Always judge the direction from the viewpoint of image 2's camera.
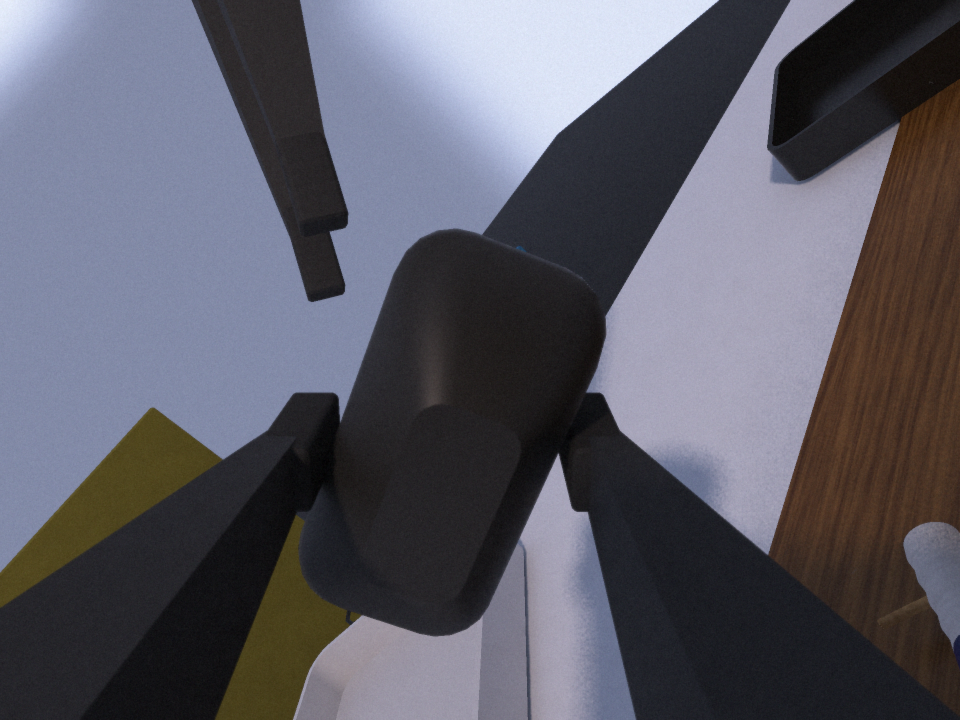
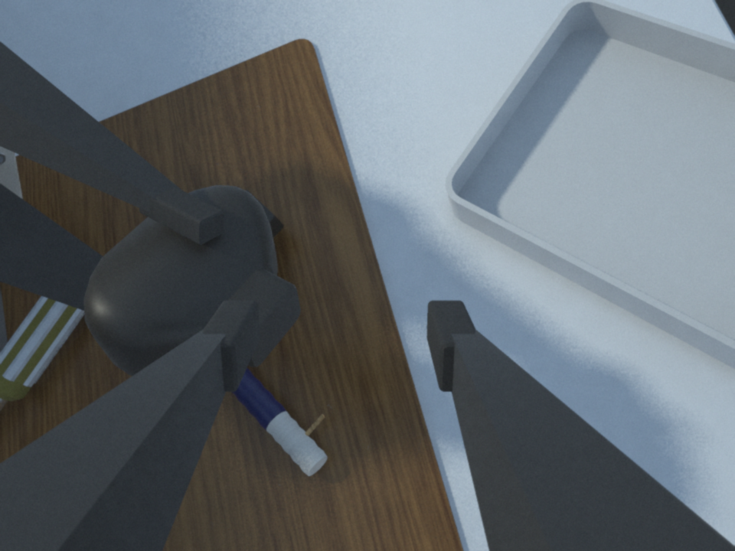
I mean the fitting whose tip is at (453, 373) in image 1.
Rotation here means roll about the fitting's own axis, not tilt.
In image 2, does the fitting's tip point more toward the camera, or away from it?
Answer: Toward

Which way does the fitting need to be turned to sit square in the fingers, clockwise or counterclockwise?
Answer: Clockwise
